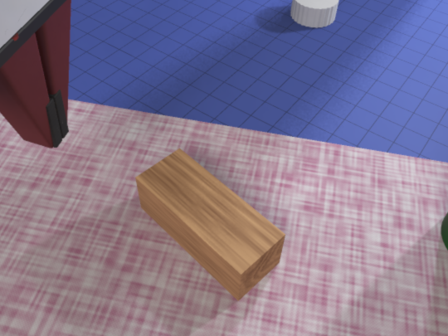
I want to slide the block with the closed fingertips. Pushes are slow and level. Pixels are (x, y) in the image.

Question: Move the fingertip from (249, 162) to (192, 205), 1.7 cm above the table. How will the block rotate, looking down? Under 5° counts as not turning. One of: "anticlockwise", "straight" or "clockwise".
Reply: anticlockwise
